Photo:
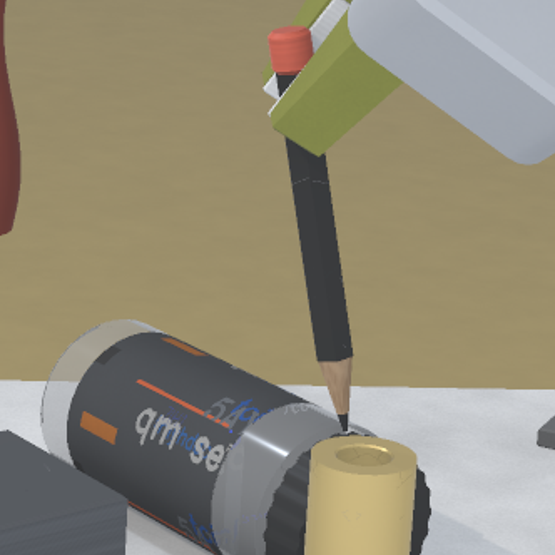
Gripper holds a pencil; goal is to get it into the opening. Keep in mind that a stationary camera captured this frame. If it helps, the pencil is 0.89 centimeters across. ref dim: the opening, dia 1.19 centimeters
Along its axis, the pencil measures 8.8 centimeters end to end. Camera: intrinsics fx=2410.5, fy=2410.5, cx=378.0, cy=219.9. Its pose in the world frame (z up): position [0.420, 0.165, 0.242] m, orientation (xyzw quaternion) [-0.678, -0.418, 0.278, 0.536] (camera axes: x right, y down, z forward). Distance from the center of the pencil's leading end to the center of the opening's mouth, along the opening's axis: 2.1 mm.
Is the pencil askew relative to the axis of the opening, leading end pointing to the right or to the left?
right
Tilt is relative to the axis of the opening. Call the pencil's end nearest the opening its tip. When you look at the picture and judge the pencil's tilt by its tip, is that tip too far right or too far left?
The tip is too far right.
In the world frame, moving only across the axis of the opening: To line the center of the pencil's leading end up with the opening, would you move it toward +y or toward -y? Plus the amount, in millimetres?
-y, 0.3 mm
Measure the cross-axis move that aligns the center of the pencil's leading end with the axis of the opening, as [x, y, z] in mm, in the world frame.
[9.0, -0.3, 0.0]
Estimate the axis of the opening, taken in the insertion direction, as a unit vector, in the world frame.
[0.00, 0.00, -1.00]
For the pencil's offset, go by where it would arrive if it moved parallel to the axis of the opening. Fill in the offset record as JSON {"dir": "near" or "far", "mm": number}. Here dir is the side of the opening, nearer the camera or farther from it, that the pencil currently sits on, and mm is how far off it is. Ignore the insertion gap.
{"dir": "far", "mm": 7.9}
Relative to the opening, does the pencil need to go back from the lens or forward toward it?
Forward toward the lens, 7.9 mm.
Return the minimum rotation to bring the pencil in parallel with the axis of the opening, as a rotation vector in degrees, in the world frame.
[-10, 6, 0]
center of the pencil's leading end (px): (345,430)
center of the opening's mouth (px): (364,455)
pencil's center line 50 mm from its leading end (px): (313,206)
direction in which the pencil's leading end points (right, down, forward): [0.13, 0.95, 0.27]
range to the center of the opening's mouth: 51.0 cm
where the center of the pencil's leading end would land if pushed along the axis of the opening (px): (344,440)
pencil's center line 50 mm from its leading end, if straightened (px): (361,205)
